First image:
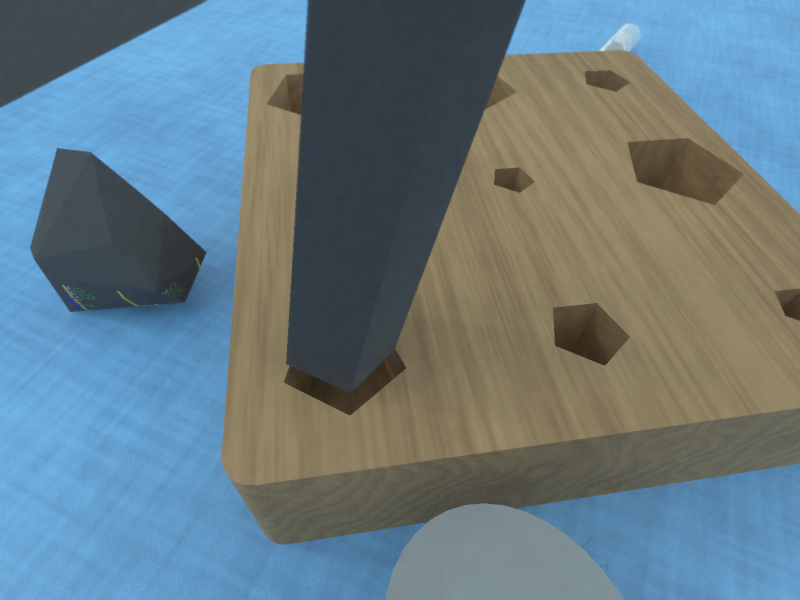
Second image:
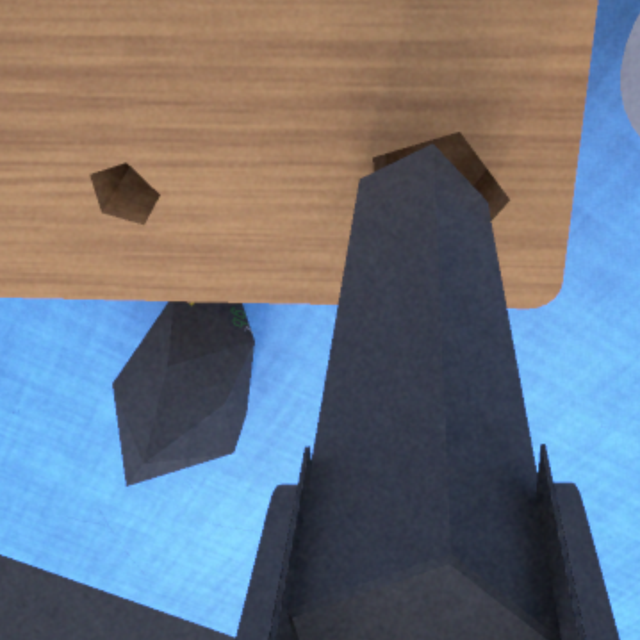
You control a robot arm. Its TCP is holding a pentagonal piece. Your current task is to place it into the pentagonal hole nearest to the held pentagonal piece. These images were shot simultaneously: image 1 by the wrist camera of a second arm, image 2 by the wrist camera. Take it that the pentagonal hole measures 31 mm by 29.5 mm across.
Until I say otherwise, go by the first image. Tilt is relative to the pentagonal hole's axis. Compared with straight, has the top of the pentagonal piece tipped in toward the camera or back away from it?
It has tipped 4 degrees in toward the camera.
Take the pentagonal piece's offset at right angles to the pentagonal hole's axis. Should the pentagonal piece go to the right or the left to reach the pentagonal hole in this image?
The right
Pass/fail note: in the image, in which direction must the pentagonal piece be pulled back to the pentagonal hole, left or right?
Right
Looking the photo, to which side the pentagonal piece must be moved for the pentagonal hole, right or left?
Right
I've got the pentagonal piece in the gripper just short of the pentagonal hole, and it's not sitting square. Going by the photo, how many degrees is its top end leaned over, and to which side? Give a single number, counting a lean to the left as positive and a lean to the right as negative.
-10°
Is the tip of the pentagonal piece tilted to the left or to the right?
The tip is tilted to the left.
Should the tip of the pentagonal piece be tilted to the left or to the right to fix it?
The tip should be tilted to the right.
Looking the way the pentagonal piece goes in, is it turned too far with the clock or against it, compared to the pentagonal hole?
Against it
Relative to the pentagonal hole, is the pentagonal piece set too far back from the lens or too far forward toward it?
Too far back from the lens, 3.2 mm.
